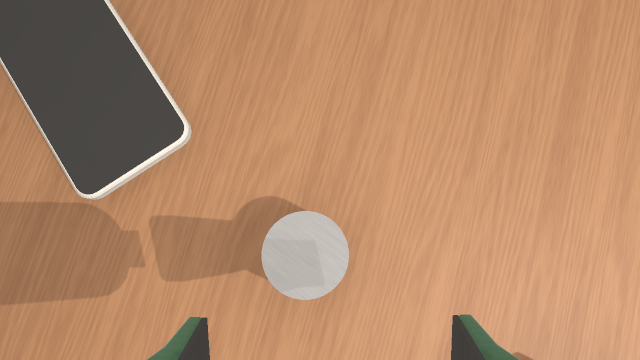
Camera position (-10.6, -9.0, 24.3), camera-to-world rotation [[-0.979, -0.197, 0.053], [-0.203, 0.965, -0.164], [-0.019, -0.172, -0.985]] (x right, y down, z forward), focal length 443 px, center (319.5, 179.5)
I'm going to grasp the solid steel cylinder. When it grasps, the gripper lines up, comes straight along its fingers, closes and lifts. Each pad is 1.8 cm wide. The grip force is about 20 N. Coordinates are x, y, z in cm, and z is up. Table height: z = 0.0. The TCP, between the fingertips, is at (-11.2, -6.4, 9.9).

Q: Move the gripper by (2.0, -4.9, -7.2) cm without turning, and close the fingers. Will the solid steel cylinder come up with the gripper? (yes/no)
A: no

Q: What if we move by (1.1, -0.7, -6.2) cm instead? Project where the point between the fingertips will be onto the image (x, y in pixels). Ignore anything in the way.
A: (308, 294)

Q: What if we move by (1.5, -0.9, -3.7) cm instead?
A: (297, 292)

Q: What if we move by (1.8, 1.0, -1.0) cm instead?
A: (269, 354)

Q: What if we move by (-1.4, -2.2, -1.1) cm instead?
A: (381, 279)
